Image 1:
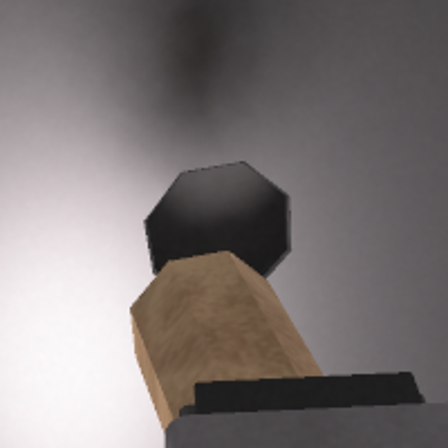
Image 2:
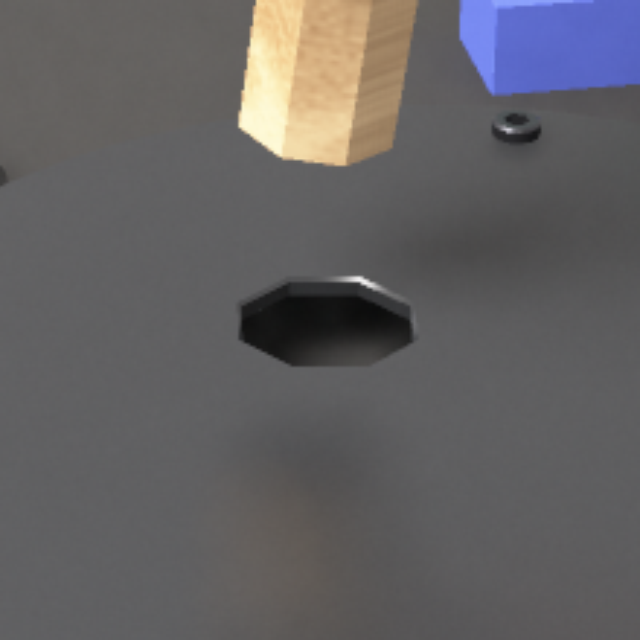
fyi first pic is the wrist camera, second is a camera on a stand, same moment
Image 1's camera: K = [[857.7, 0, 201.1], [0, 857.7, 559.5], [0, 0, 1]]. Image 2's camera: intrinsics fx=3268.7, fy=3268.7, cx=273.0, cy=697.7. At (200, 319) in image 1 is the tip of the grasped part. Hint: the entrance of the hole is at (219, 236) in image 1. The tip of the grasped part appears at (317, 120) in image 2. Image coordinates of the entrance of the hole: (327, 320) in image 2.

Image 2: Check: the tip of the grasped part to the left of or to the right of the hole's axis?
left
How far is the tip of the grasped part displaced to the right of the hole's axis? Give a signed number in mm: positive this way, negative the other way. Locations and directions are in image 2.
-1.9
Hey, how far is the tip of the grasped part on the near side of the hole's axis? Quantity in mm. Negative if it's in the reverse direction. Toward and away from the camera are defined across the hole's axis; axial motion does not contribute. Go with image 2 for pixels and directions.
-6.5
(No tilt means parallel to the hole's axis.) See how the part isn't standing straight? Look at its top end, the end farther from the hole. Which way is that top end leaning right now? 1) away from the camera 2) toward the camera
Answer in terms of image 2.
2
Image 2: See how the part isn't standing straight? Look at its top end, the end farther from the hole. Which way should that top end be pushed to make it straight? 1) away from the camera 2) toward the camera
1
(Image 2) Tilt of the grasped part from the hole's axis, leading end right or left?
left
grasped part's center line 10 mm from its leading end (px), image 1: (222, 364)
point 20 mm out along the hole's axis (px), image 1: (239, 314)
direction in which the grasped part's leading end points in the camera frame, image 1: [-0.27, -0.74, 0.61]
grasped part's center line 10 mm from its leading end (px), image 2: (328, 49)
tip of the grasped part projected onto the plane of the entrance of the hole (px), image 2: (312, 294)
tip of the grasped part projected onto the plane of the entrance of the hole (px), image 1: (180, 222)
